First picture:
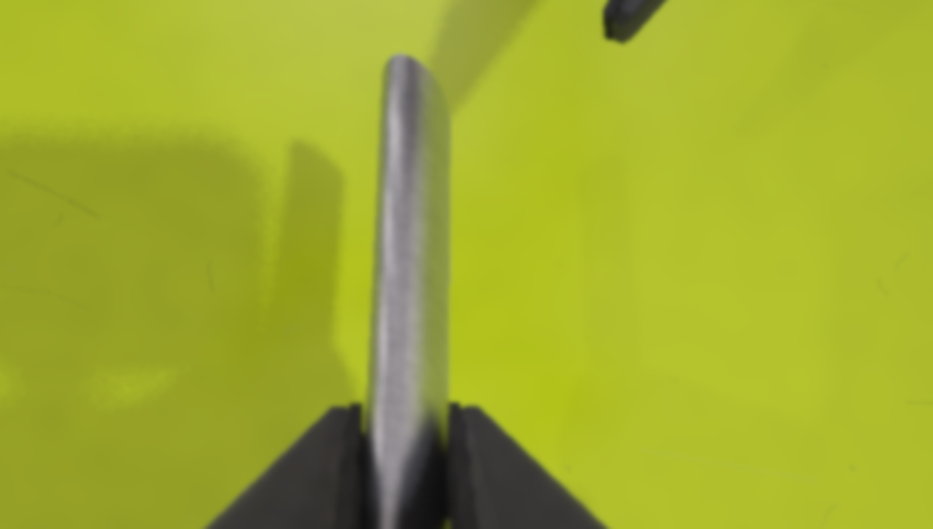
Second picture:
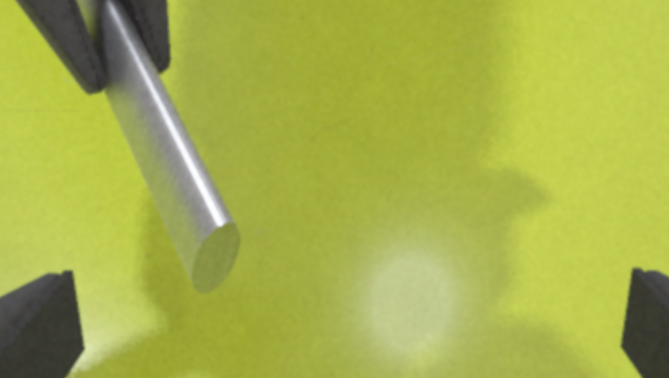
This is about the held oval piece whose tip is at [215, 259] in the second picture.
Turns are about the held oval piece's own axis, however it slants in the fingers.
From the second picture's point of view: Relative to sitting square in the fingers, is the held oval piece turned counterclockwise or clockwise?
clockwise

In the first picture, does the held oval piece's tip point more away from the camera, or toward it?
away
